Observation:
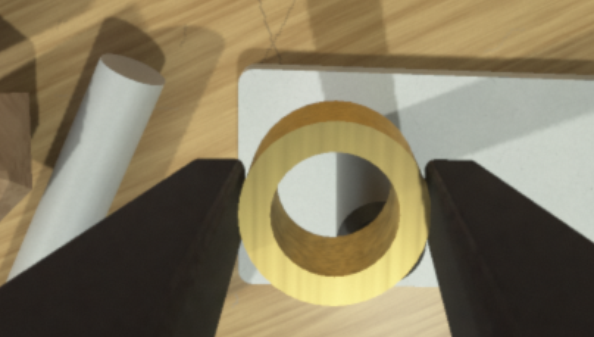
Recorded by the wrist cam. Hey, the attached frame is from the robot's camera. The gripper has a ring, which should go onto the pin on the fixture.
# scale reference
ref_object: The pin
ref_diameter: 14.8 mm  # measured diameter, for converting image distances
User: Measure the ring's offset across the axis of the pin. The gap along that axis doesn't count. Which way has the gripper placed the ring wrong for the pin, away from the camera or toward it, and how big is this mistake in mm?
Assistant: Toward the camera, 12.8 mm.
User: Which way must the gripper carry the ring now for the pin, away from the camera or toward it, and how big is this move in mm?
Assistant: Away from the camera, 12.8 mm.
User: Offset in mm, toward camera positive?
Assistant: 12.8 mm
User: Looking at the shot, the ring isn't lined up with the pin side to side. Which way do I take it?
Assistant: Right
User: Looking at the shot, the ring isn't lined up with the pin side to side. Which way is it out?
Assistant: Left
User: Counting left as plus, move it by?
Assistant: -6.8 mm
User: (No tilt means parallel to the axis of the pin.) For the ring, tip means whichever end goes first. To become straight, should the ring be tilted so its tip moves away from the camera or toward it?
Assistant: It should be tilted so its tip moves toward the camera.
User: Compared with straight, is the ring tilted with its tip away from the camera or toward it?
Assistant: It's tilted with its tip away from the camera.
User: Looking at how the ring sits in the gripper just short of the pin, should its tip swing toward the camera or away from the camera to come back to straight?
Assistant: Its tip should swing 5° toward the camera.
